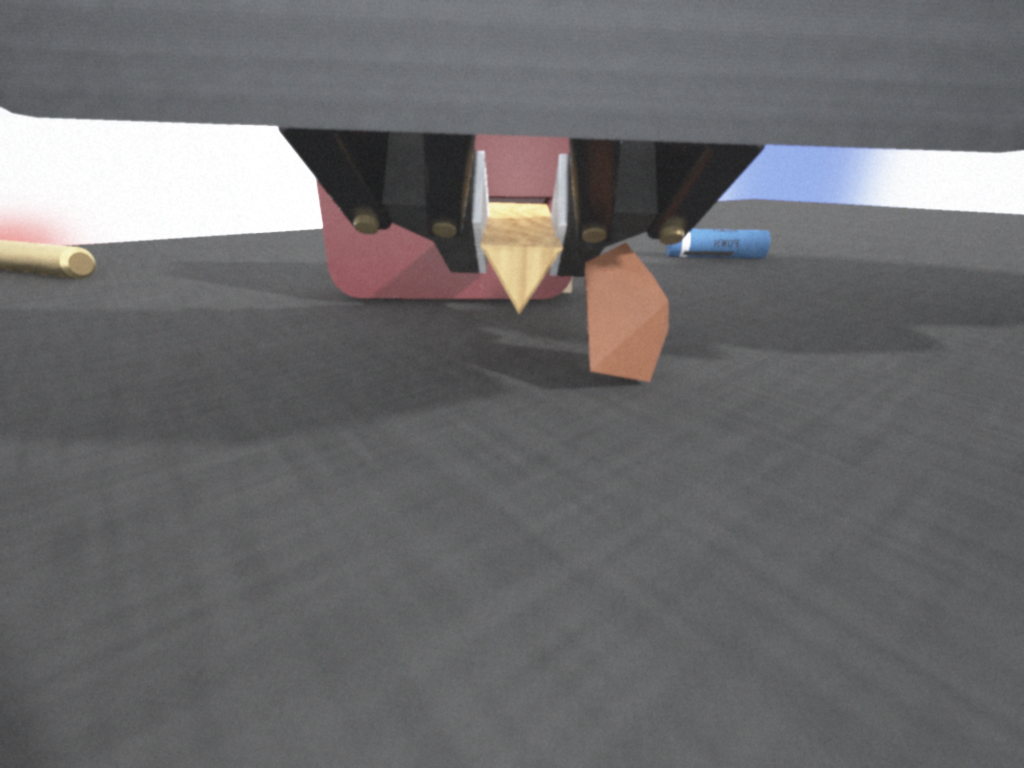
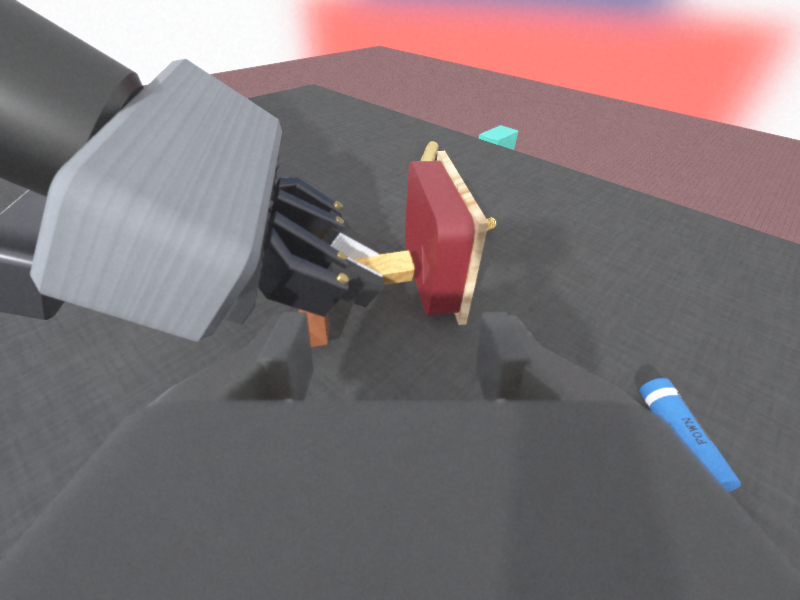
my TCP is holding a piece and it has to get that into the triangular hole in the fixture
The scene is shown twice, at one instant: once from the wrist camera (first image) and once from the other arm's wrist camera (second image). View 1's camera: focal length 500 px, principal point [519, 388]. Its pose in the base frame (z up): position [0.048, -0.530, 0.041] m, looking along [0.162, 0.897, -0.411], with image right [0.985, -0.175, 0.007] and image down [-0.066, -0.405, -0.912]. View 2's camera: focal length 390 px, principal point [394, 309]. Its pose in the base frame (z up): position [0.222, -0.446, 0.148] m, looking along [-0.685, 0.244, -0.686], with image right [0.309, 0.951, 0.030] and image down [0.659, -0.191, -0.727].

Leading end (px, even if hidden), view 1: [517, 220]
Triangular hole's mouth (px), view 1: [516, 218]
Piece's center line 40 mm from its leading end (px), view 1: [519, 257]
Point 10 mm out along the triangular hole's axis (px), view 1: [516, 222]
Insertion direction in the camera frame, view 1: [-0.01, -0.41, 0.91]
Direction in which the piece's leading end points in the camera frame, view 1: [-0.02, -0.49, 0.87]
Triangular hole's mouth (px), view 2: [424, 266]
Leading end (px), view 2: [412, 266]
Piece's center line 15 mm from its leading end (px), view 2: [383, 271]
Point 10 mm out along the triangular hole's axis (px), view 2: [405, 267]
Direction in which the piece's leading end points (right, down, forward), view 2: [0.99, -0.15, 0.07]
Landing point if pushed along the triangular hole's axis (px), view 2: [424, 266]
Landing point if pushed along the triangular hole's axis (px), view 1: [517, 218]
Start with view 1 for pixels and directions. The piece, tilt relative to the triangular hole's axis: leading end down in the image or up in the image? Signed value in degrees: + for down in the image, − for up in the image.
-5
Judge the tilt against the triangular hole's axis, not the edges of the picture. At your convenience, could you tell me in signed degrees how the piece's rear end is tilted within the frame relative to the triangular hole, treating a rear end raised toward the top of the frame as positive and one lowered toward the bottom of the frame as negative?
-5°
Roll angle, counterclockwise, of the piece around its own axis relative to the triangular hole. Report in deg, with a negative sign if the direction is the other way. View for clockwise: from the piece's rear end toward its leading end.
-2
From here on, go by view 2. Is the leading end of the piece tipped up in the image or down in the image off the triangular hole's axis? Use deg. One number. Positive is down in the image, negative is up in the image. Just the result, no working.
-4
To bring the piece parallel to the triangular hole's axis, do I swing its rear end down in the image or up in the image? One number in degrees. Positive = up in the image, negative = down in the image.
4
